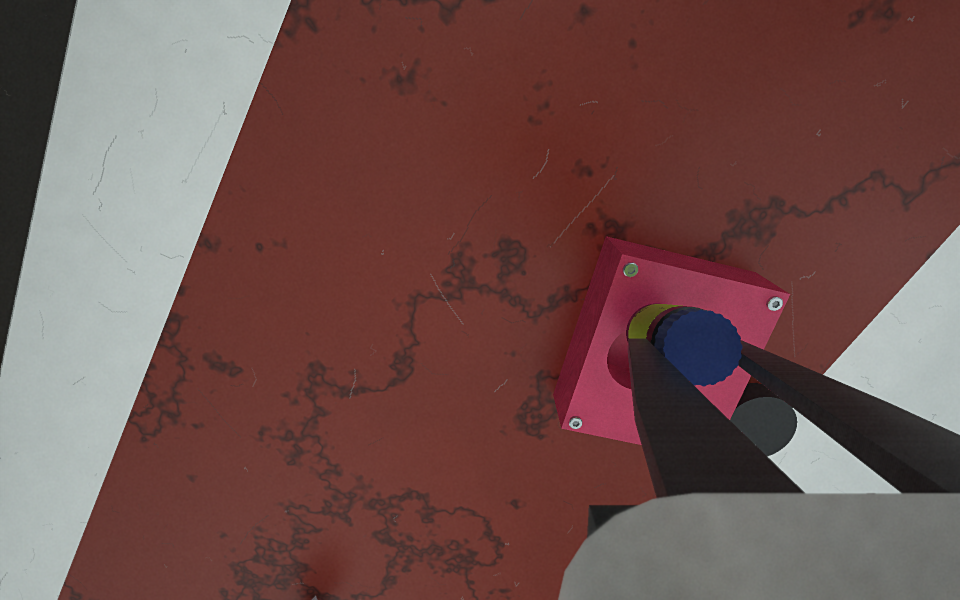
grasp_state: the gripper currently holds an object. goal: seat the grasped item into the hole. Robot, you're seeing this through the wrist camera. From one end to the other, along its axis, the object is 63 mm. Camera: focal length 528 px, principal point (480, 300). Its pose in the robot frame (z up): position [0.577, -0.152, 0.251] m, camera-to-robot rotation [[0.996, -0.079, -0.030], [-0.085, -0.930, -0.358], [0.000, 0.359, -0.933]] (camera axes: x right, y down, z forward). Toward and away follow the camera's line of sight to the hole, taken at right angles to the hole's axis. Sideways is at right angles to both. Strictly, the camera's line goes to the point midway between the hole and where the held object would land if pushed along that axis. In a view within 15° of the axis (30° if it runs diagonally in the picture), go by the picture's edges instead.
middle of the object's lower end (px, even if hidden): (655, 332)
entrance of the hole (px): (644, 357)
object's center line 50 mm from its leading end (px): (690, 344)
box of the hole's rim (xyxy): [607, 323, 681, 390]
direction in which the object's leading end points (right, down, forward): [0.09, -0.02, 1.00]
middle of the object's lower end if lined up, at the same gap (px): (651, 368)
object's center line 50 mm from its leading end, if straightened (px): (699, 392)
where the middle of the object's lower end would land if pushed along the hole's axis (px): (648, 323)
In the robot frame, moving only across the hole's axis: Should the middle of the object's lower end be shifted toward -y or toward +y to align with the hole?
-y
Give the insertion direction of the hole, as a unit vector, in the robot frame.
[0.00, 0.00, -1.00]
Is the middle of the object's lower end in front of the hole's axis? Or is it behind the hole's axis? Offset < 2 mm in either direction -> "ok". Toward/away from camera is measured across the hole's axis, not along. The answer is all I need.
in front
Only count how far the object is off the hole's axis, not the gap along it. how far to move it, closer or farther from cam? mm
farther, 14 mm
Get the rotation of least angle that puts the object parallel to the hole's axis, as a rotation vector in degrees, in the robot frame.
[20, 4, 0]
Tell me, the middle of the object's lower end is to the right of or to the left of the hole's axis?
right
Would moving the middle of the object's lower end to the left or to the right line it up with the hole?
left
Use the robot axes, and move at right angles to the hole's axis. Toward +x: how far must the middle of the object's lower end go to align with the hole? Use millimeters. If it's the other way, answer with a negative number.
-1
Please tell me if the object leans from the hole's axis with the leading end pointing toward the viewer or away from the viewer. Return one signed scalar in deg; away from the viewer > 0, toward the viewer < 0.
19
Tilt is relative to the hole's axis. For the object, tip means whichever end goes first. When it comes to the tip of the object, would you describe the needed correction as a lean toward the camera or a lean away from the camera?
Toward
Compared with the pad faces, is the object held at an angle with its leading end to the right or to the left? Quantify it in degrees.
right, 5°
